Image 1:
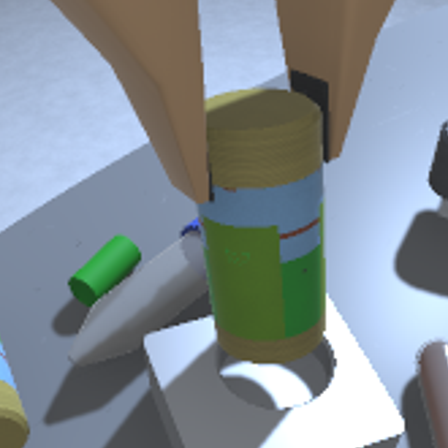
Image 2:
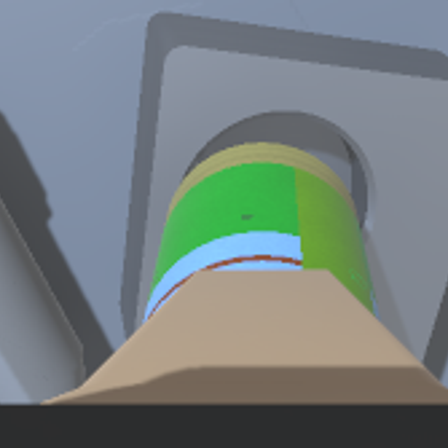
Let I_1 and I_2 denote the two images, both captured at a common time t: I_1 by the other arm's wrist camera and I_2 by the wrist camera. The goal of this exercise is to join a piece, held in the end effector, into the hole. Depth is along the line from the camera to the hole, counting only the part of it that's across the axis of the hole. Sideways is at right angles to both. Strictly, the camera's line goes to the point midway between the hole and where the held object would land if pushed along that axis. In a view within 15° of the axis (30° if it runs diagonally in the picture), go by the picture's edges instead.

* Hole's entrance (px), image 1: (276, 358)
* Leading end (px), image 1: (270, 332)
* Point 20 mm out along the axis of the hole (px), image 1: (280, 320)
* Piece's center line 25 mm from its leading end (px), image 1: (266, 271)
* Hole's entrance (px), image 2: (277, 214)
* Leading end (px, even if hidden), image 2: (262, 233)
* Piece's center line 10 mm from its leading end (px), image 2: (262, 256)
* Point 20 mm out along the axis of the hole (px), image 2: (302, 257)
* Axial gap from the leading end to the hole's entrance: 8.7 mm
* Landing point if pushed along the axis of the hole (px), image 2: (253, 215)
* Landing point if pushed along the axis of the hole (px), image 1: (269, 348)
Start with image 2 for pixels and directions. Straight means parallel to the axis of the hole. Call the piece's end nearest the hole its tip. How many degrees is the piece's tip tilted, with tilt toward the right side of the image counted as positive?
11°
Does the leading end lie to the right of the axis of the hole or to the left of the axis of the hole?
Left
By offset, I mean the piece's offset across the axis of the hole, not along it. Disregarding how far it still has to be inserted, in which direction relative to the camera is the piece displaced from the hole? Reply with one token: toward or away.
toward
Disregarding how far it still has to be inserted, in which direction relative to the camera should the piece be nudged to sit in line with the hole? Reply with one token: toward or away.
away
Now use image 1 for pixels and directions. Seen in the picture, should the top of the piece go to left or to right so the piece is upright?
right
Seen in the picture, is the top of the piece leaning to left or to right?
left
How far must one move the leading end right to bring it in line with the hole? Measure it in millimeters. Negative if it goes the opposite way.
+2.8
